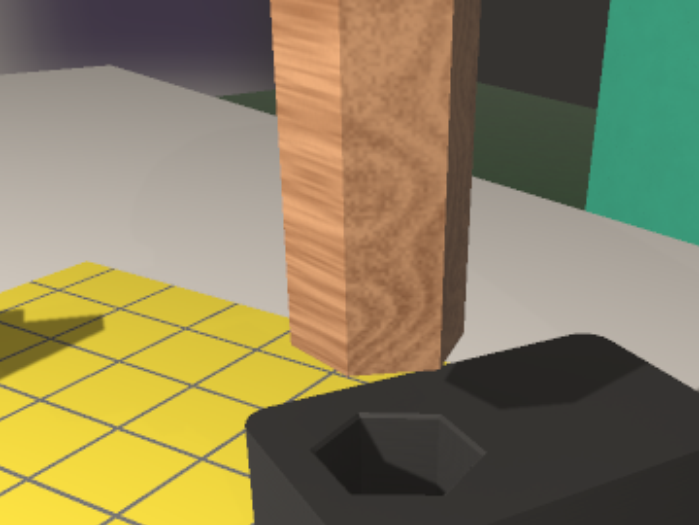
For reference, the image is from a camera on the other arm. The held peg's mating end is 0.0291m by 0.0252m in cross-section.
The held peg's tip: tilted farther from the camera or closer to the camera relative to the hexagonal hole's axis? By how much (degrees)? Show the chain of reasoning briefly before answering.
Tip at [379, 338]
30 mm back along its center line: [379, 154]
If it were straight, that would be at [379, 154]
The difference has a component of 0.0 px closer to the camera
At about 1.71 px/mm, that's 0.0 / 1.71 = 0.0 mm
Its rear end leans asin(0.0 / 30) = 0° that way
Answer: 0°
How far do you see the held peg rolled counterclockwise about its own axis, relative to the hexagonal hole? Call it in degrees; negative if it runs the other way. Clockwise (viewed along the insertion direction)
12
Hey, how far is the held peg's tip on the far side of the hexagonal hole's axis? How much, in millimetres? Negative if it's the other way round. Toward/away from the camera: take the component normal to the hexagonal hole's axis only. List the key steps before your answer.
Tip at [379, 338], hexagonal hole at [398, 451]
Gap along the axis ≈ 20.4 mm
Pushed straight in, it lands at [379, 443]
Its miss has a component of 7.5 px farther from the camera
Scale that way ≈ 2.97 px/mm
Offset = 7.5 / 2.97 = 2.5 mm
Answer: 2.5
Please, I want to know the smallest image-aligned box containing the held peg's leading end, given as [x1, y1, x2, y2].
[295, 307, 461, 375]
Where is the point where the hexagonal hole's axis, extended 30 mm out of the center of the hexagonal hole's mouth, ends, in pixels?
[400, 290]
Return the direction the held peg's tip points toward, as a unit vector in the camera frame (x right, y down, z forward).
[-0.06, 0.85, 0.53]
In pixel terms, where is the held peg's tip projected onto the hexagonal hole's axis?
[399, 345]
